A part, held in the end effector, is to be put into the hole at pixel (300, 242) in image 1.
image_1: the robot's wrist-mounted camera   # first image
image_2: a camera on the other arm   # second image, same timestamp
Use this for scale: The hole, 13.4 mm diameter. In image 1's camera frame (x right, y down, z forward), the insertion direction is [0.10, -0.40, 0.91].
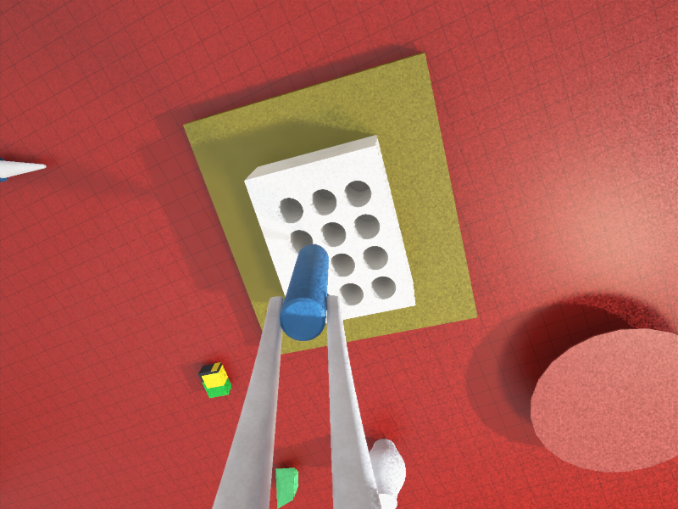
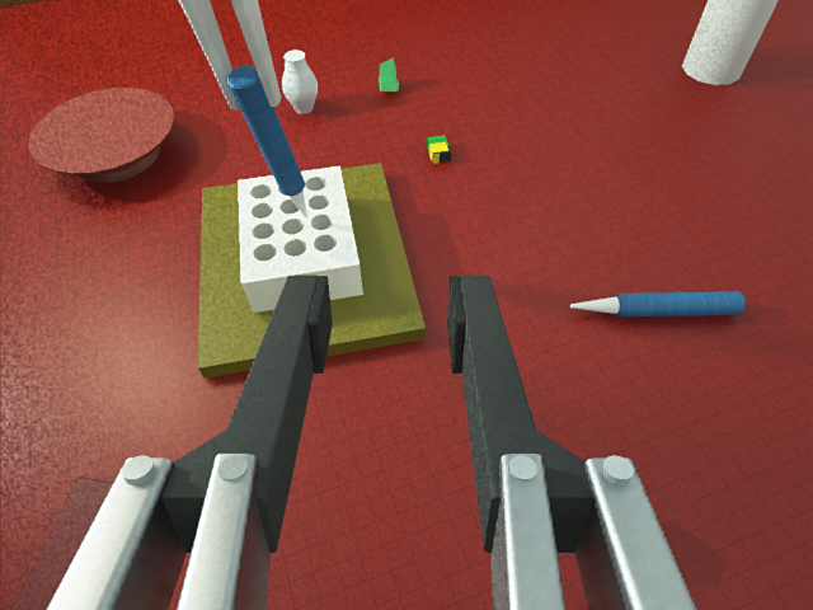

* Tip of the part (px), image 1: (315, 245)
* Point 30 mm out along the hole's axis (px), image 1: (290, 267)
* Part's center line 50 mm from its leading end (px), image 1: (310, 273)
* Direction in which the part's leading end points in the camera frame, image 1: [0.01, -0.25, 0.97]
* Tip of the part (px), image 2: (306, 216)
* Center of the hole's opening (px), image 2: (321, 222)
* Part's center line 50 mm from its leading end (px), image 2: (280, 158)
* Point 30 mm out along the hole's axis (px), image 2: (314, 183)
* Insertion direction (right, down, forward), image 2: [0.01, 0.59, 0.81]
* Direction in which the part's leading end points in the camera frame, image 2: [0.11, 0.45, 0.89]
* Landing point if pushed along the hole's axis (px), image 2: (307, 221)
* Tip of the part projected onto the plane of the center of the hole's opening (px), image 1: (316, 241)
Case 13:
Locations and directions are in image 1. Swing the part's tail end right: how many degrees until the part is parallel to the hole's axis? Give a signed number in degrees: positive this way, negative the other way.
-1
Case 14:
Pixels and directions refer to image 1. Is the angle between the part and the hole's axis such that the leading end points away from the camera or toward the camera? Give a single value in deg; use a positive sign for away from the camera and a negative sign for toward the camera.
11
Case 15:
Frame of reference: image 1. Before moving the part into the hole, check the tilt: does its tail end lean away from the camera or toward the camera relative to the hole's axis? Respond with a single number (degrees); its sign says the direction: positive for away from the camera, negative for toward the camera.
-11
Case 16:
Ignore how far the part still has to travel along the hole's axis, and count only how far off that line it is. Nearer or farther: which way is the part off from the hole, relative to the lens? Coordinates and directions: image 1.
Nearer
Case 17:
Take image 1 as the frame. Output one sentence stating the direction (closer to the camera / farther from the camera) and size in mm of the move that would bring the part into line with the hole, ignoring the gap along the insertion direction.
Move it 3.4 mm farther from the camera.
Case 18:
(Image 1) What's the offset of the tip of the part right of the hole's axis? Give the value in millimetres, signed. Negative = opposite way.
7.8
